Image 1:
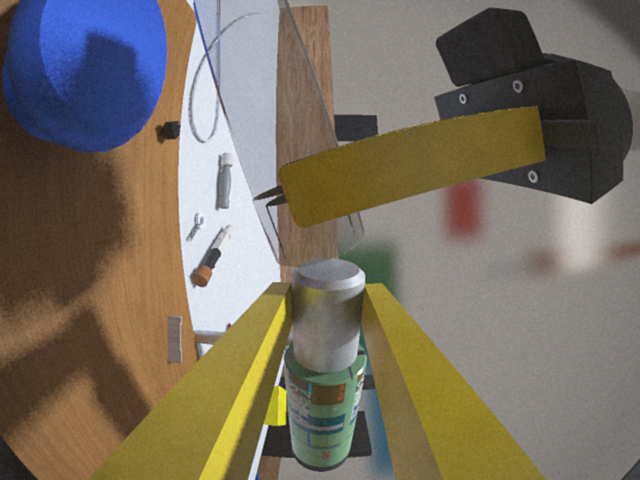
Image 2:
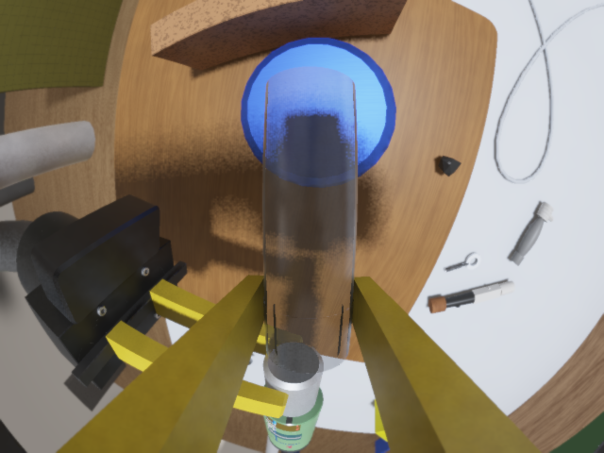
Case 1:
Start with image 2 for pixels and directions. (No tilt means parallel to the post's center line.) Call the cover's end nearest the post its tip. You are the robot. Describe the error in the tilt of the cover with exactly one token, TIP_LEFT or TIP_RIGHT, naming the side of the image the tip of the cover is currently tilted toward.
TIP_RIGHT
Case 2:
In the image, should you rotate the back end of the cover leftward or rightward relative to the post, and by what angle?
Rightward, 3°
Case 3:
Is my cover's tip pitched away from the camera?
No.
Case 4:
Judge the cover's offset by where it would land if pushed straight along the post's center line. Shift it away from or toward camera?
Toward
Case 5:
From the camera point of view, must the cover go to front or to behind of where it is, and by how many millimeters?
To front, 2.6 mm
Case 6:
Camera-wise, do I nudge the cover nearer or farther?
nearer
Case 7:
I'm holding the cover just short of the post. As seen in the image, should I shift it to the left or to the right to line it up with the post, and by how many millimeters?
To the left, 4.9 mm
